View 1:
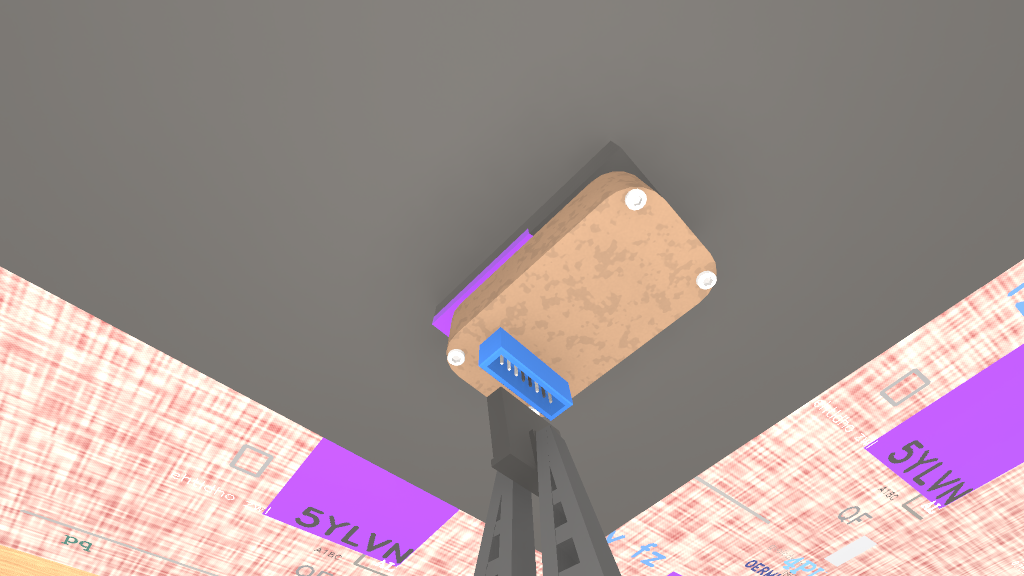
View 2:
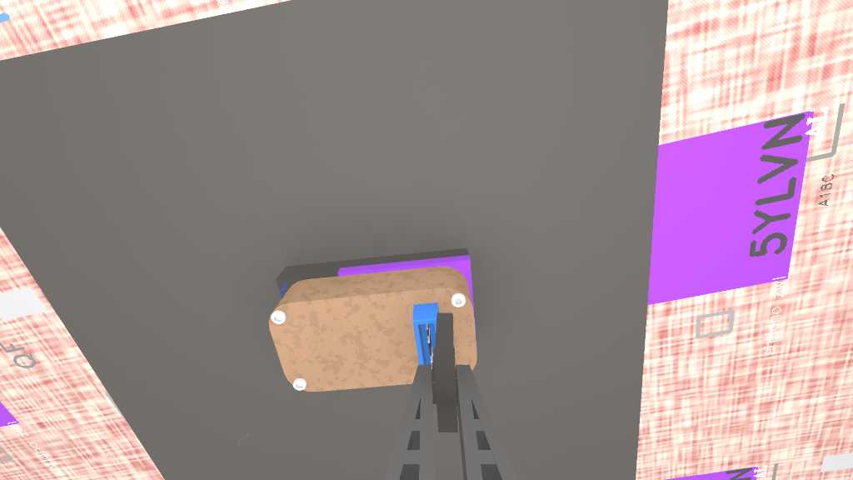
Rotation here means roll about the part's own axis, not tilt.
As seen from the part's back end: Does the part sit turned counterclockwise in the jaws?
Yes
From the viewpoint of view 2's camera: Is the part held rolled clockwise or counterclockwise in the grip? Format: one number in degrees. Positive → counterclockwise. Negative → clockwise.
3
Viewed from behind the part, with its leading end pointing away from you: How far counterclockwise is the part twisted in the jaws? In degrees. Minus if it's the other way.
3
